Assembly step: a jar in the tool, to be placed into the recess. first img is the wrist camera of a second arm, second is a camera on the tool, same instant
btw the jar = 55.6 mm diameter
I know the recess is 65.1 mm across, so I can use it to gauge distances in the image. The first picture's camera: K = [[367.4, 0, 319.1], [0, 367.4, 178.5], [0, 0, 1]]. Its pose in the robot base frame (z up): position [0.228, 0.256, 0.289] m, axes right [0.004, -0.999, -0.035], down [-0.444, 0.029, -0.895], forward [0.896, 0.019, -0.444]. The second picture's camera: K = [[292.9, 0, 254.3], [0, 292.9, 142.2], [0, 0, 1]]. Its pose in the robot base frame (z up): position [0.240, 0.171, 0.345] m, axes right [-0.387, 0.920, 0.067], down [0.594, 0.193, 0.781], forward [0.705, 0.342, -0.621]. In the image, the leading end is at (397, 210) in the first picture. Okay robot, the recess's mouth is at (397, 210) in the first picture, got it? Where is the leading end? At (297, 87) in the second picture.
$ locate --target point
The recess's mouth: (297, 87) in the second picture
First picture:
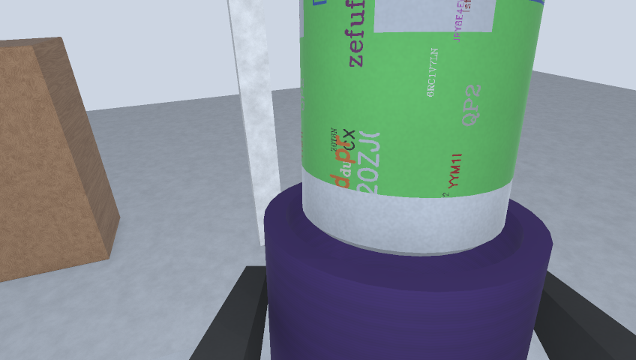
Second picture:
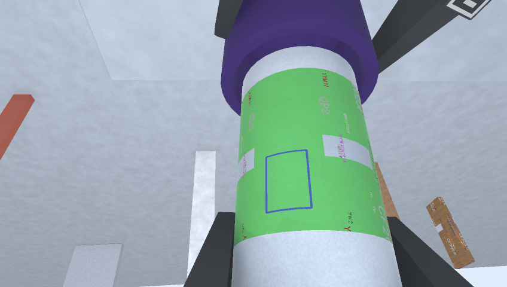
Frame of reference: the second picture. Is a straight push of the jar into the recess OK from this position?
Yes. It's lined up and straight, so slide it straight in.
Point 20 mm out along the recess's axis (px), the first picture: (402, 143)
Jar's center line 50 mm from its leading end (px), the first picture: (411, 24)
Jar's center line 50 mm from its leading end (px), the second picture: (304, 178)
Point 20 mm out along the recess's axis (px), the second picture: (299, 119)
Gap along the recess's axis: 0 mm
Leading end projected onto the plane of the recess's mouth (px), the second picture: (297, 87)
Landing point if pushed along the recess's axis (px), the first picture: (397, 210)
